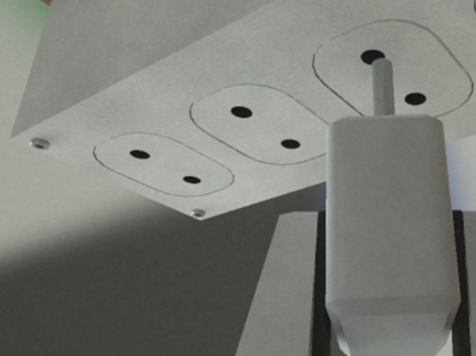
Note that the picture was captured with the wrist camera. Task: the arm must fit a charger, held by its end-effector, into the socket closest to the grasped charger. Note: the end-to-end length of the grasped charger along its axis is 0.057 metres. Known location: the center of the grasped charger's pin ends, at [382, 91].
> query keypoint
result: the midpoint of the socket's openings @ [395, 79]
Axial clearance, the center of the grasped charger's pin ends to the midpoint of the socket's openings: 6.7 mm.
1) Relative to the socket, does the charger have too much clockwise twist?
Yes.
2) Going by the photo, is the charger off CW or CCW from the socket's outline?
It's off 32° CW.
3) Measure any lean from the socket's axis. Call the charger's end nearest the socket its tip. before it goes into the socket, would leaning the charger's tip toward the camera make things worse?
no
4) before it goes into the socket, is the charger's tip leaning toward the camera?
no
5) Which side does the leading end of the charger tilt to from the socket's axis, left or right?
left
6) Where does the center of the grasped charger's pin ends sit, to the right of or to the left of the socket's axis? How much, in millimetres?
3.0 mm left
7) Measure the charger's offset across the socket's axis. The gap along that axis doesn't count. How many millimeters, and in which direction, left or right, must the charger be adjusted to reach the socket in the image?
3.0 mm, right
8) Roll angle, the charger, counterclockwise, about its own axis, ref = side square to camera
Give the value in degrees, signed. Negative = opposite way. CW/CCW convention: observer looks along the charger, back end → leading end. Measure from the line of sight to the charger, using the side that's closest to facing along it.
-1
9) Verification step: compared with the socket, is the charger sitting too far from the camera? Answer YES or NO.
NO
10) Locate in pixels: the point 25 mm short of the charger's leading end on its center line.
[387, 188]
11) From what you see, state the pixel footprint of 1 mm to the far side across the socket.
2.6
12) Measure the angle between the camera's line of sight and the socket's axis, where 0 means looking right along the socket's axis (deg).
53
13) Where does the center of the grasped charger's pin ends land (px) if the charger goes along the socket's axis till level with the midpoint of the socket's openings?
[382, 67]
